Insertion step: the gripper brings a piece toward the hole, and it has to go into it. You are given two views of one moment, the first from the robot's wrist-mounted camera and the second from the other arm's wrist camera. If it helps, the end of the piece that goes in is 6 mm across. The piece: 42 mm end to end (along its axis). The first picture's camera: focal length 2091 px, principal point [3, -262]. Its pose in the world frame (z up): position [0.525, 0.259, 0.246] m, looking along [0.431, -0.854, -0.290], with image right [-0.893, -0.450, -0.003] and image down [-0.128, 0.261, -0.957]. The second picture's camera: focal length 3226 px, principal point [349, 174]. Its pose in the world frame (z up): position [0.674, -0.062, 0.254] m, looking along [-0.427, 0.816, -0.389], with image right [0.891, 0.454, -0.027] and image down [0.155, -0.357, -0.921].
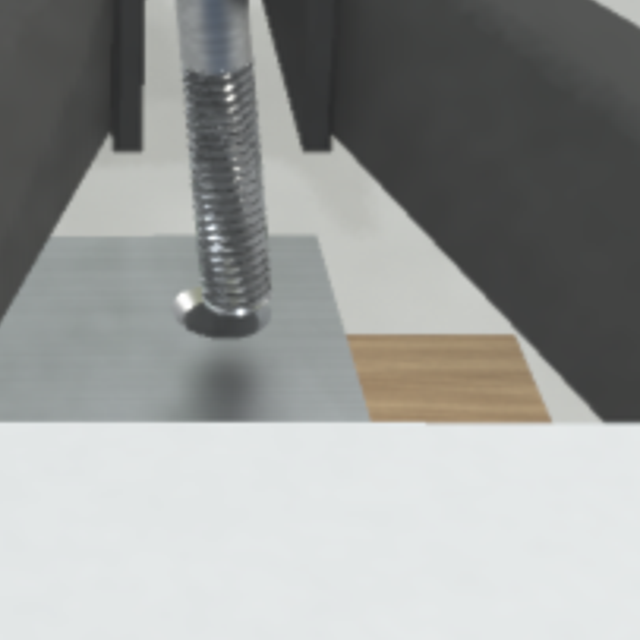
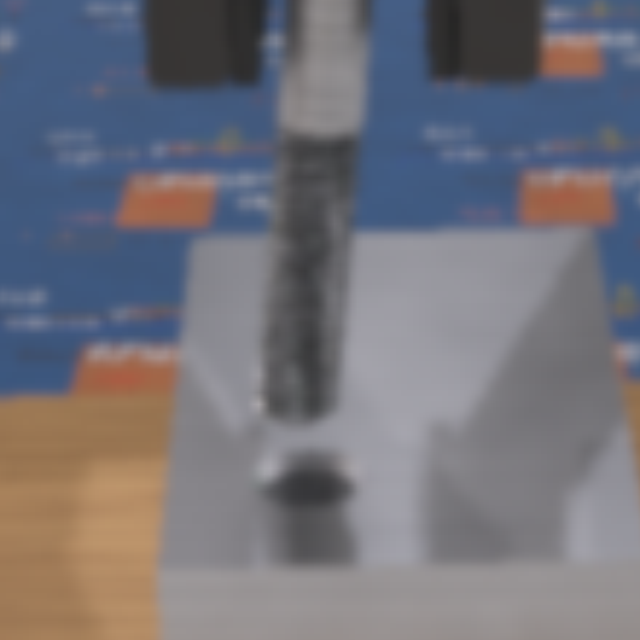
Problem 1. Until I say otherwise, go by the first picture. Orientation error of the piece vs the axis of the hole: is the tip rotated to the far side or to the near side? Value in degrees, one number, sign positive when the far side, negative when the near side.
+1

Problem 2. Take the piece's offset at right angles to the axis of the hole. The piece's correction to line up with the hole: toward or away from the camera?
Away

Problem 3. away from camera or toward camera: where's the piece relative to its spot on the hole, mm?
toward camera, 3.3 mm

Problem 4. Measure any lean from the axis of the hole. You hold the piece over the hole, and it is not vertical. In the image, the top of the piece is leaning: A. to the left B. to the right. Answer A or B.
A

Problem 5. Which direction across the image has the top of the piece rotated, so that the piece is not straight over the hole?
Left

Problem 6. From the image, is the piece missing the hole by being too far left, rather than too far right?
No

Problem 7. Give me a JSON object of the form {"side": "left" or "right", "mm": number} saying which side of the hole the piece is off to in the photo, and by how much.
{"side": "right", "mm": 1.3}
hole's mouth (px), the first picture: [221, 311]
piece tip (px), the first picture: [237, 297]
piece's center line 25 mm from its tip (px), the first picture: [213, 22]
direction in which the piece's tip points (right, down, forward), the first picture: [0.11, 0.95, 0.29]
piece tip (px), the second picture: [296, 409]
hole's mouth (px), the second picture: [309, 477]
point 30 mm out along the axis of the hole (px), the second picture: [295, 74]
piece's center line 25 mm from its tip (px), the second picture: [323, 77]
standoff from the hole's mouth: 3.5 mm
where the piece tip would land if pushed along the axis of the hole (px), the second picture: [298, 454]
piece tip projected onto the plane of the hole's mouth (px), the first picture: [235, 334]

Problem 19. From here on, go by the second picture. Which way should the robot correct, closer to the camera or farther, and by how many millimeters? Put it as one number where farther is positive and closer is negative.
-3.5 mm
